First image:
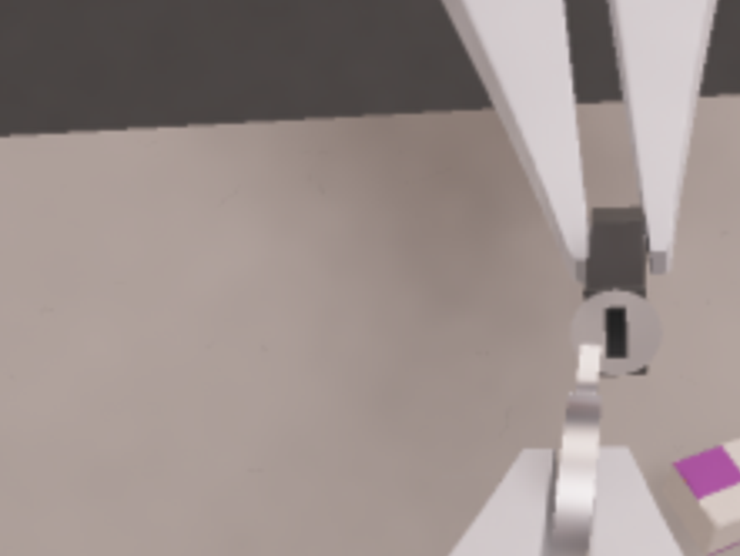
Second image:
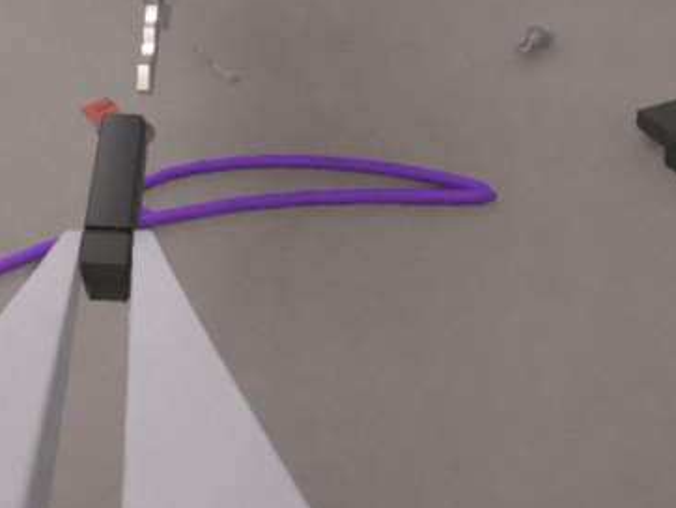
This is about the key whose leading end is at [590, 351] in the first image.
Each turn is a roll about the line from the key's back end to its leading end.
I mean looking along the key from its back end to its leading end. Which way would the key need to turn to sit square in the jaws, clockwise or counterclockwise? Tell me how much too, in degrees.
6 degrees counterclockwise
